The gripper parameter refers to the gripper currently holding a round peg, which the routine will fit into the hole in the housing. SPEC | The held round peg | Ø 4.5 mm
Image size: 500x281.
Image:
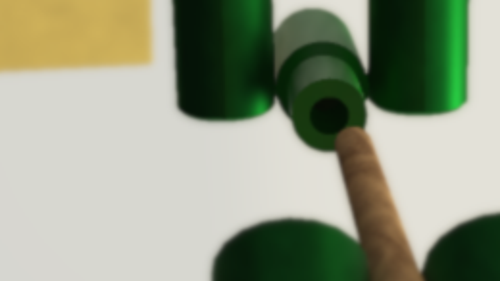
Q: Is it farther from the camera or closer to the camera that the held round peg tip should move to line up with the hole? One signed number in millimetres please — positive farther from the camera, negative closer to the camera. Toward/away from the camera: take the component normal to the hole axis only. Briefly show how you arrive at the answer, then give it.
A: Tip at (353, 145), hole at (329, 115)
Gap along the axis ≈ 14.9 mm
Pushed straight in, it lands at (343, 111)
Its miss has a component of 0.1 px closer to the camera
Scale that way ≈ 7.76 px/mm
Offset = 0.1 / 7.76 = 0.0 mm
Answer: 0.0

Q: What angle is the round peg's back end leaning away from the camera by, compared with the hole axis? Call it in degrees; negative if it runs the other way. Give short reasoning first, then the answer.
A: If it were straight, the round peg would be seen about 17° from end-on
It's seen about 16° from end-on
Its back end leans 17 - 16 = 1° closer to the camera, so its tip points farther from the camera
Answer: -1

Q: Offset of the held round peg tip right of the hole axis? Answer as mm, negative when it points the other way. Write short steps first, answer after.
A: Tip at (353, 145), hole at (329, 115)
Gap along the axis ≈ 14.9 mm
Pushed straight in, it lands at (343, 111)
Its miss has a component of 15.0 px right
Scale that way ≈ 8.05 px/mm
Offset = 15.0 / 8.05 = 1.9 mm
Answer: 1.9

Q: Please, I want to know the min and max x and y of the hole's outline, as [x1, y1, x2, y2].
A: [309, 96, 348, 134]

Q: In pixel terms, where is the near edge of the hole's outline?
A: (324, 97)

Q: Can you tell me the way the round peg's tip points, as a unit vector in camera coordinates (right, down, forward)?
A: [0.00, -0.23, 0.97]

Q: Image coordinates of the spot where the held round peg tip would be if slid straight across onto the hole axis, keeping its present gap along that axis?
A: (337, 149)
